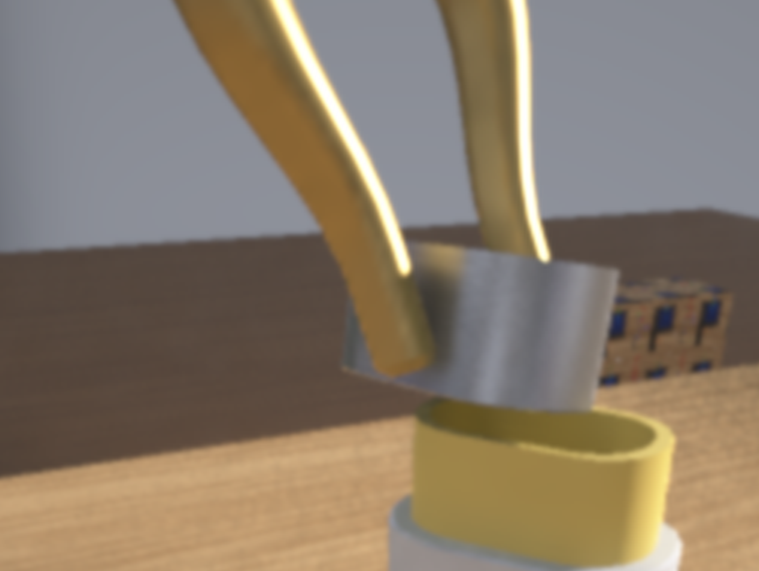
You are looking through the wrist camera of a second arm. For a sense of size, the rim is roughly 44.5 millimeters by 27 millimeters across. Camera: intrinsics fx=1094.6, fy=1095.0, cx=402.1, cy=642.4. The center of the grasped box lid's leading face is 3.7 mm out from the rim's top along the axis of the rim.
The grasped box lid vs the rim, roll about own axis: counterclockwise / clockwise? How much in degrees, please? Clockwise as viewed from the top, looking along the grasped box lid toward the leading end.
22.3° clockwise
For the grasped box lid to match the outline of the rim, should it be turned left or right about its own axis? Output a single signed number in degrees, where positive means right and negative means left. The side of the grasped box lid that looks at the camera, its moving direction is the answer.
+22.3
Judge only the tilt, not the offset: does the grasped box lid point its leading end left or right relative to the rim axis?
Left
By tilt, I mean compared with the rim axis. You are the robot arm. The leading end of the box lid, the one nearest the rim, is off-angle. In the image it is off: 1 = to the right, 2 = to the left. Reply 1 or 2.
2
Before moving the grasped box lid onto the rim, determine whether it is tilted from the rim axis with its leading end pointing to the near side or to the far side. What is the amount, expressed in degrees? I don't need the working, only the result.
10.2° to the near side
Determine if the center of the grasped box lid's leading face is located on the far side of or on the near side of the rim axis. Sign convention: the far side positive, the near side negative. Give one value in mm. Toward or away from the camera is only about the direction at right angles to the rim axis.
+5.9
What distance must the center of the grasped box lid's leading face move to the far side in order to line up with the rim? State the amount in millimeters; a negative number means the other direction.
-5.9
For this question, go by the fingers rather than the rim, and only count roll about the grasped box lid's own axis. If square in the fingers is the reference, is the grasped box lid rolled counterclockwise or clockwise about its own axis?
Clockwise
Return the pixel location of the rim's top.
(541, 422)
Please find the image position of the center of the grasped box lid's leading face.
(462, 387)
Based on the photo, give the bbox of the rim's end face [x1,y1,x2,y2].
[414, 391, 673, 459]
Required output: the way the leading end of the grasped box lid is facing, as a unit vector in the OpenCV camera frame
[-0.13, 0.93, 0.33]
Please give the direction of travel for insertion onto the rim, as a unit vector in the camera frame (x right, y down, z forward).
[-0.03, 0.87, 0.49]
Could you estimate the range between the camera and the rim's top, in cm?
19.2 cm
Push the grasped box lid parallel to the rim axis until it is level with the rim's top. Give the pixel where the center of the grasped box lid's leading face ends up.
(461, 407)
